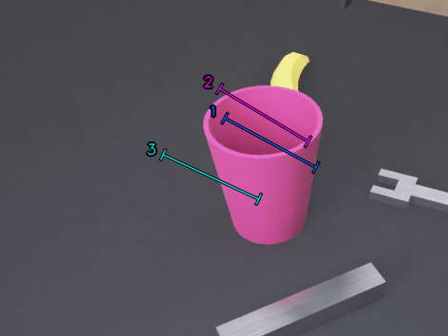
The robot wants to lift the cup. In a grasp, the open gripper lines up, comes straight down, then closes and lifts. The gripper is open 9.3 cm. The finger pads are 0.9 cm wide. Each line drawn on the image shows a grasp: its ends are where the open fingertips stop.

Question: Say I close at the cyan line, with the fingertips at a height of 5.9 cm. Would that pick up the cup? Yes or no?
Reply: No
